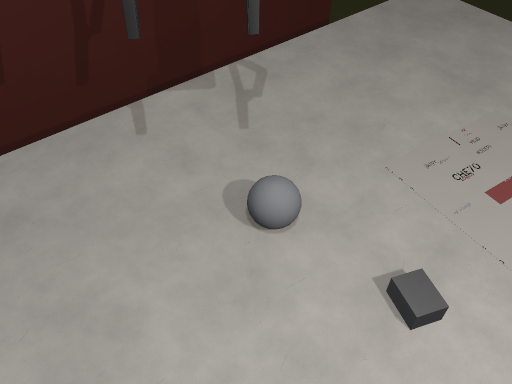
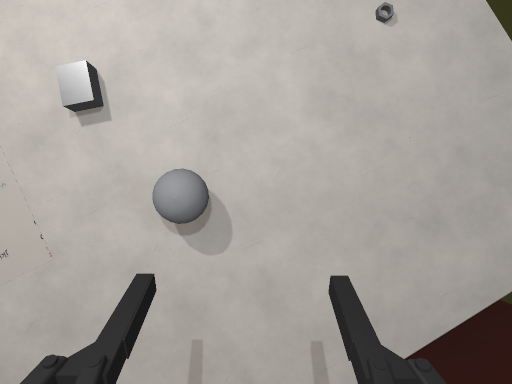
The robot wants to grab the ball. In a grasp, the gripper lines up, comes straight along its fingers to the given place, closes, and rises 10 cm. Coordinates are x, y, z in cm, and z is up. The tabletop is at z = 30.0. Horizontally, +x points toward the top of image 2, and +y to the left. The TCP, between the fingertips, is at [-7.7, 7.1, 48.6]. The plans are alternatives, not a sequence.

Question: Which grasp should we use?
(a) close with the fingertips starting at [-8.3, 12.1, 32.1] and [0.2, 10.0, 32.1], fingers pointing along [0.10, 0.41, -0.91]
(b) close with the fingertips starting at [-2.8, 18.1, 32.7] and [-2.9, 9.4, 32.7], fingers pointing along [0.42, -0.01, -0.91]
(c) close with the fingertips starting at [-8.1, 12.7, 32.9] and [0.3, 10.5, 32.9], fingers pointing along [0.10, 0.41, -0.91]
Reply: (b)
